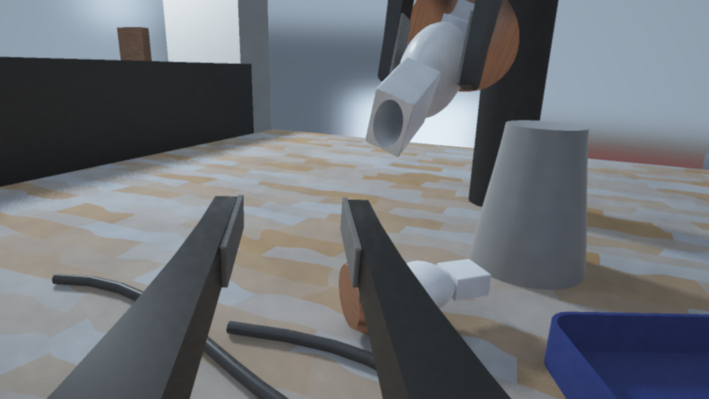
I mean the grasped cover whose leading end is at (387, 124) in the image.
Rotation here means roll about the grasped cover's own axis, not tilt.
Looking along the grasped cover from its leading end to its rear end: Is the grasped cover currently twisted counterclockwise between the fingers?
No
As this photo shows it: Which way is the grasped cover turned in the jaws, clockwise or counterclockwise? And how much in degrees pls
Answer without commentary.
Clockwise, 22.9°
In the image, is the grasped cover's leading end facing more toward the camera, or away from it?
Toward
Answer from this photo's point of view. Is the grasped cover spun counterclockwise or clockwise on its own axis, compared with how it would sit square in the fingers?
Clockwise
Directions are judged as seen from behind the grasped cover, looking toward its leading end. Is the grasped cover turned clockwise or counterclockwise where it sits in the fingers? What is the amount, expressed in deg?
Counterclockwise, 22.9°
